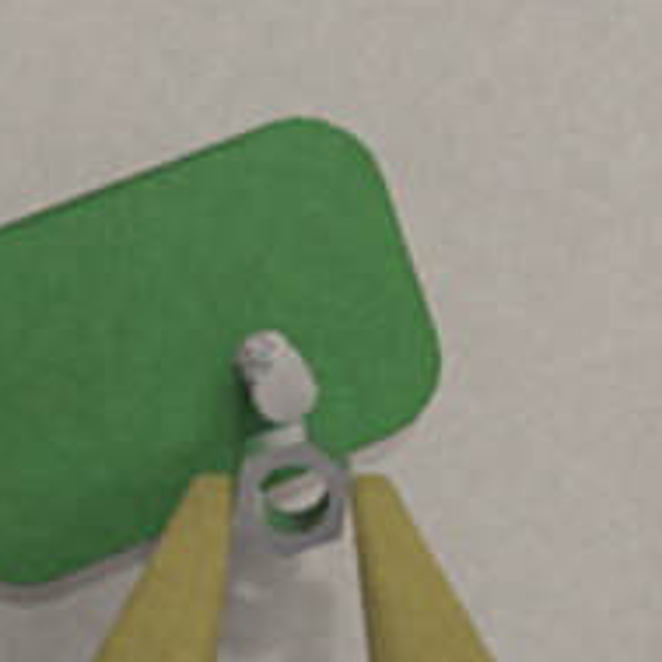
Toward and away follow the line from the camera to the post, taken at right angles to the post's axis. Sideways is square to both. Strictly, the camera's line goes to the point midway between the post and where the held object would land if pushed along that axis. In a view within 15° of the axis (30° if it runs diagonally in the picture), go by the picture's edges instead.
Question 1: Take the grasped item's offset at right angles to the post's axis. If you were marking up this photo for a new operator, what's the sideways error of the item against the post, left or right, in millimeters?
Left, 4.6 mm
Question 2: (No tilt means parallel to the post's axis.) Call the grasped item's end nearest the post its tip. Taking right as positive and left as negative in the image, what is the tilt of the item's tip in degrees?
10°
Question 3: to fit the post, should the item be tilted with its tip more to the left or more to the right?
left
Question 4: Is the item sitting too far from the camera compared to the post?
Yes
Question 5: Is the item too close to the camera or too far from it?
Too far
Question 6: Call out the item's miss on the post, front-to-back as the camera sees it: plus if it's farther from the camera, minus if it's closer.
+7.9 mm
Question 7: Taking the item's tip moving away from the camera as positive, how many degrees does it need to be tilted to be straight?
-6°
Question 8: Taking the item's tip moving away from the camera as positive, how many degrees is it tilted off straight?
6°
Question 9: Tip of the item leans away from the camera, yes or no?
Yes
